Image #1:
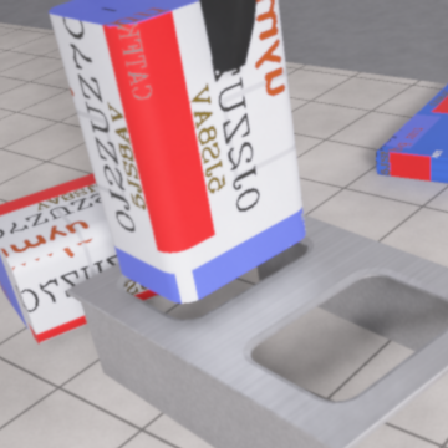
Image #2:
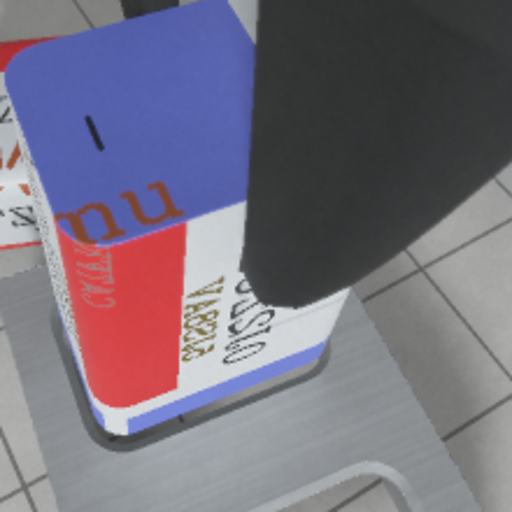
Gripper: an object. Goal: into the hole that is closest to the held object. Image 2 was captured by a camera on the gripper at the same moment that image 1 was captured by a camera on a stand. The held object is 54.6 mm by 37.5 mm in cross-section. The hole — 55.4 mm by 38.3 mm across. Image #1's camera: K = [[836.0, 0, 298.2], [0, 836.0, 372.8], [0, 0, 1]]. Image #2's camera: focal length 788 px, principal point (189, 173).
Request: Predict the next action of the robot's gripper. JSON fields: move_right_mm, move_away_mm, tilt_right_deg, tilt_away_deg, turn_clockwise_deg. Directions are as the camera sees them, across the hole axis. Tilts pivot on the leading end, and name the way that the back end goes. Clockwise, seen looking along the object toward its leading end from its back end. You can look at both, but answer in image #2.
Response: {"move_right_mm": -0.2, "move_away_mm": 0.1, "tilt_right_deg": 0, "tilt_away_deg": 0, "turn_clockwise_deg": 0}
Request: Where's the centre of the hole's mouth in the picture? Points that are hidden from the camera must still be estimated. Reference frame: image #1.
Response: (216, 263)
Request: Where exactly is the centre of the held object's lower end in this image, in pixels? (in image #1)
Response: (214, 251)
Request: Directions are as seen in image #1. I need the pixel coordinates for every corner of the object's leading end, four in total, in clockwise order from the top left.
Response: (113, 270), (239, 204), (314, 232), (184, 308)
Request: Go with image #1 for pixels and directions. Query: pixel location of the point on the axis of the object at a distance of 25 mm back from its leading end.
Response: (200, 179)
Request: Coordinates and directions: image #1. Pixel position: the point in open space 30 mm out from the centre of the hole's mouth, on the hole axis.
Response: (199, 178)
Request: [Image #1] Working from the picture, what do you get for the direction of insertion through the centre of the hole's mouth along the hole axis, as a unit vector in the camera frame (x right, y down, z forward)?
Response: [0.11, 0.79, 0.61]
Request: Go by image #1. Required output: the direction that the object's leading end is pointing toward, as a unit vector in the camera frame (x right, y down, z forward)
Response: [0.11, 0.79, 0.61]
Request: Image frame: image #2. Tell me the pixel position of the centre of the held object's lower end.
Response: (191, 322)
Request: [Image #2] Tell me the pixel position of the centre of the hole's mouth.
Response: (189, 329)
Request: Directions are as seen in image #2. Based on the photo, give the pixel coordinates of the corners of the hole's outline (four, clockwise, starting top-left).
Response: (50, 300), (261, 226), (333, 360), (103, 453)
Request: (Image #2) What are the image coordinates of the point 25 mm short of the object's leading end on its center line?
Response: (195, 270)
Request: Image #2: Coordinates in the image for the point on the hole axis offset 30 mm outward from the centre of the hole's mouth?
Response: (194, 268)
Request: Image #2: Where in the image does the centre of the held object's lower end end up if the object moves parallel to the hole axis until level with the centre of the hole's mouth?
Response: (190, 330)
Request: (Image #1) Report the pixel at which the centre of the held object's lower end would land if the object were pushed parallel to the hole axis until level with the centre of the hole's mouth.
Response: (217, 263)
